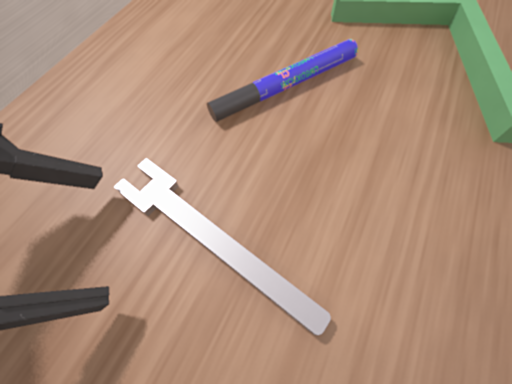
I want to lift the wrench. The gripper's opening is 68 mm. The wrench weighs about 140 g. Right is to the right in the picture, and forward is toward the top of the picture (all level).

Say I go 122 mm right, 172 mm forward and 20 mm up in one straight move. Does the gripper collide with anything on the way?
No
